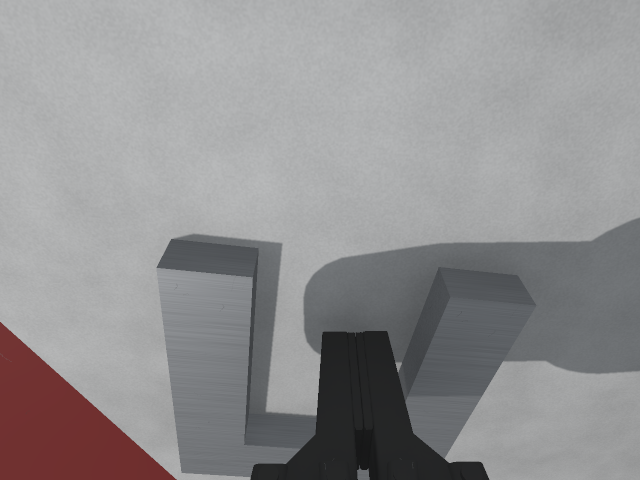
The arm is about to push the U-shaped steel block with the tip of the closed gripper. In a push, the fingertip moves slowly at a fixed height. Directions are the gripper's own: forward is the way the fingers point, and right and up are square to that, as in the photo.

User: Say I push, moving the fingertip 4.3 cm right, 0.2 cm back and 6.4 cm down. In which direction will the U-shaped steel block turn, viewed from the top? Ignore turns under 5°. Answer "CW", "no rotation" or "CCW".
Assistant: CW

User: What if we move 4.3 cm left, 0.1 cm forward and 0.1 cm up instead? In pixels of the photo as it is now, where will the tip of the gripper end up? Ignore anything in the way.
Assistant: (221, 349)

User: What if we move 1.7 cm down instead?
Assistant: (352, 385)

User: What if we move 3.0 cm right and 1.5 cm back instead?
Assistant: (457, 396)
